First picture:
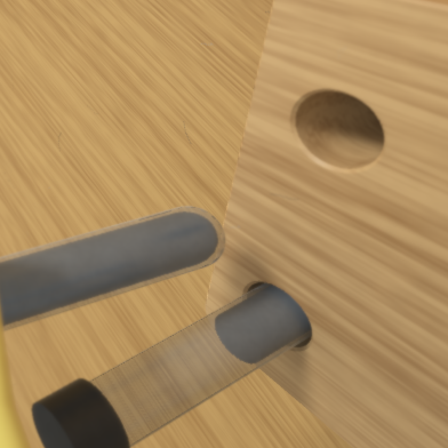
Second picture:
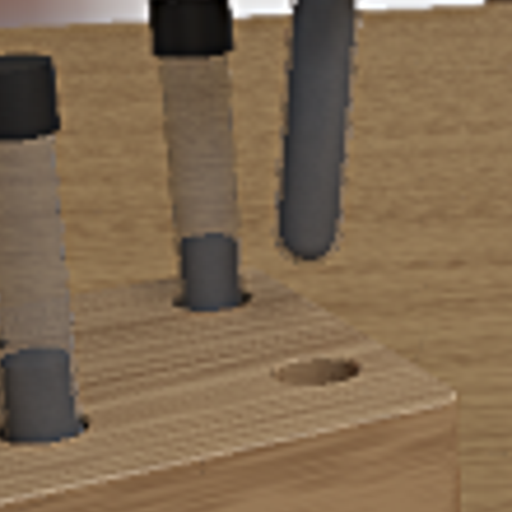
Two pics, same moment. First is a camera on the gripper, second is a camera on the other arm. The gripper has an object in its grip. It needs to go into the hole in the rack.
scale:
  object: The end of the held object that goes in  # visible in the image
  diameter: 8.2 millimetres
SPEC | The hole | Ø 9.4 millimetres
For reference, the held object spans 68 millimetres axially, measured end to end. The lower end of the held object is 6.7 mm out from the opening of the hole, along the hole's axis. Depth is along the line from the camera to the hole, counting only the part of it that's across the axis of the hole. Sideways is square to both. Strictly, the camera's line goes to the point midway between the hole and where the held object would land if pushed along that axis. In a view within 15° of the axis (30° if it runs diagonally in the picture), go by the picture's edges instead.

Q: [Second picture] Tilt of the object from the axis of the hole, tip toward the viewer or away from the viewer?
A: Away
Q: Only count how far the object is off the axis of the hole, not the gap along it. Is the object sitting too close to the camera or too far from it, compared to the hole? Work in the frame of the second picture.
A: Too far
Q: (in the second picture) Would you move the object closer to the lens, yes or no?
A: Yes
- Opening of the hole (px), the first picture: (334, 131)
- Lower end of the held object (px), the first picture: (214, 229)
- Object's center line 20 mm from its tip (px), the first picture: (87, 267)
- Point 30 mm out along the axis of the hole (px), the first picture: (129, 226)
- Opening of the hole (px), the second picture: (315, 370)
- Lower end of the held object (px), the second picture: (305, 265)
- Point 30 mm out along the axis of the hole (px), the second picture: (300, 102)
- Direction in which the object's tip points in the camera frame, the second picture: [-0.09, 0.94, 0.33]
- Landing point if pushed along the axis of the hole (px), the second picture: (308, 318)
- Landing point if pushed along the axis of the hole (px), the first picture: (249, 212)
